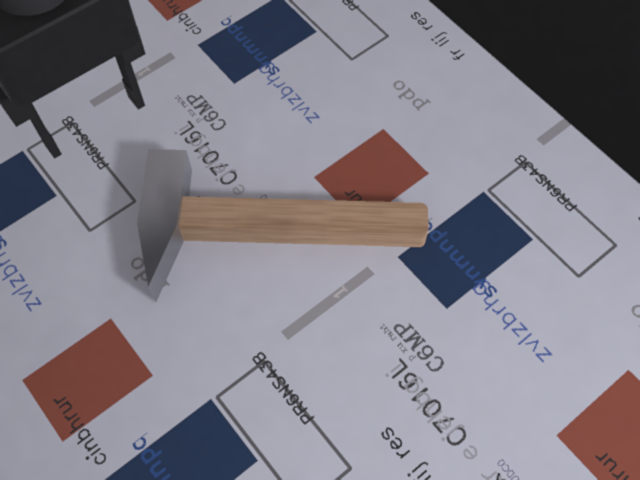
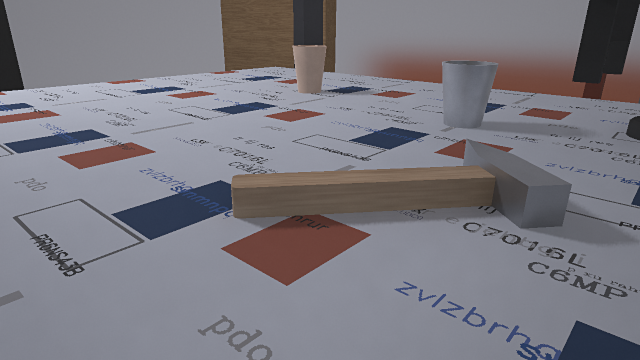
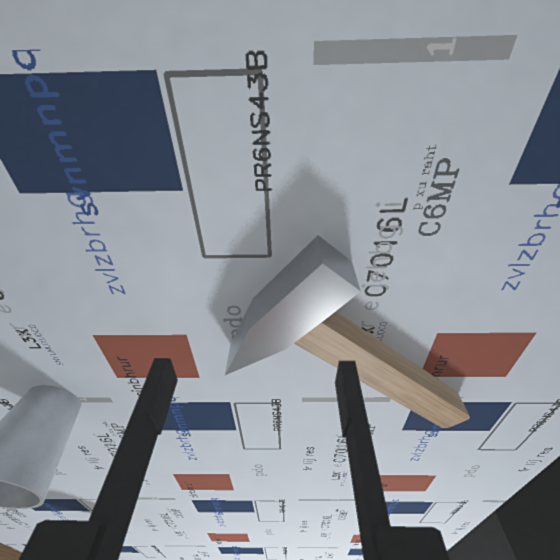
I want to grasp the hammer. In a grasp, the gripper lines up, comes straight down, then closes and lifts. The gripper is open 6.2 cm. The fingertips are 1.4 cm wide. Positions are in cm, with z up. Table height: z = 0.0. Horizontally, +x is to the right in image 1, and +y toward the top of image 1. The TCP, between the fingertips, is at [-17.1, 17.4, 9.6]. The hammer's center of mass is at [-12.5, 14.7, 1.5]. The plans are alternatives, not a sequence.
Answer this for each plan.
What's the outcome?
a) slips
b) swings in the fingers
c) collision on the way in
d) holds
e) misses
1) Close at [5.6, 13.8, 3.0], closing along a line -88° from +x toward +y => e
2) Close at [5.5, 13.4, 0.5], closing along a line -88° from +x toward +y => b
